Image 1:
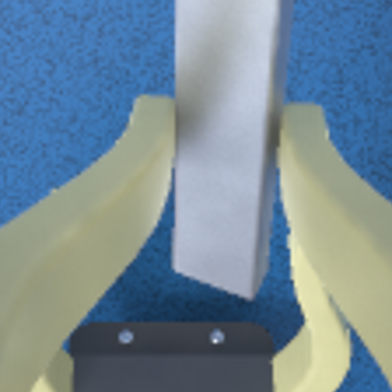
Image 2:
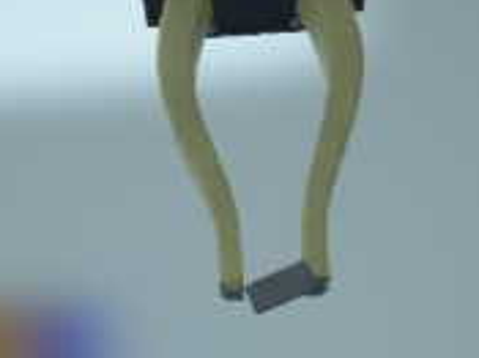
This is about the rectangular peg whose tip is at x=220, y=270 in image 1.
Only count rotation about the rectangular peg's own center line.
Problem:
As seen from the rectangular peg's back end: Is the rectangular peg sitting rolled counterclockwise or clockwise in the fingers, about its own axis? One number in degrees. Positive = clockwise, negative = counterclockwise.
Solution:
20
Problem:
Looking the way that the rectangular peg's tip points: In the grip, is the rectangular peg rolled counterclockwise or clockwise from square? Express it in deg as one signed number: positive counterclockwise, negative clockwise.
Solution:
-20
